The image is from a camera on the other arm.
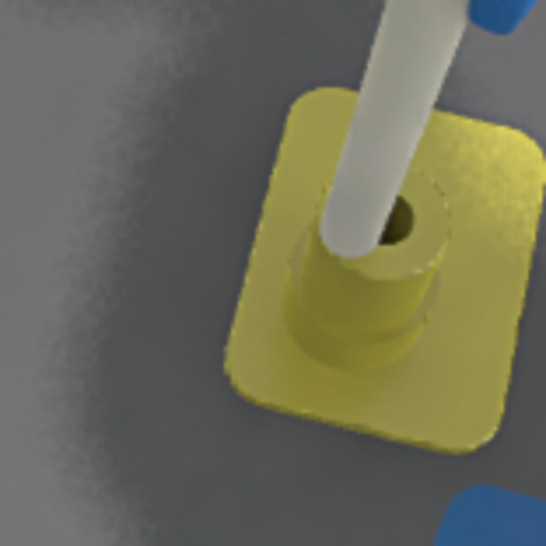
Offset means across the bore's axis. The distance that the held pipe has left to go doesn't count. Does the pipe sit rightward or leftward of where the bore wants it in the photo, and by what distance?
Leftward, 3.9 mm
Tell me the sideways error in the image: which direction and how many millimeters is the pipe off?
Left, 3.9 mm
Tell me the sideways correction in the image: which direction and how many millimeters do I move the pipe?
Right, 3.9 mm
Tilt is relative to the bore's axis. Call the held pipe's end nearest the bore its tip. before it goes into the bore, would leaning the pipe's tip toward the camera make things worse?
no
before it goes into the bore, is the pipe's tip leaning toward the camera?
no
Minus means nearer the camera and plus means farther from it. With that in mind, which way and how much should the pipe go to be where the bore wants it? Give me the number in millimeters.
+6.2 mm
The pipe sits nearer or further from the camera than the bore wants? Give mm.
Nearer, 6.2 mm.
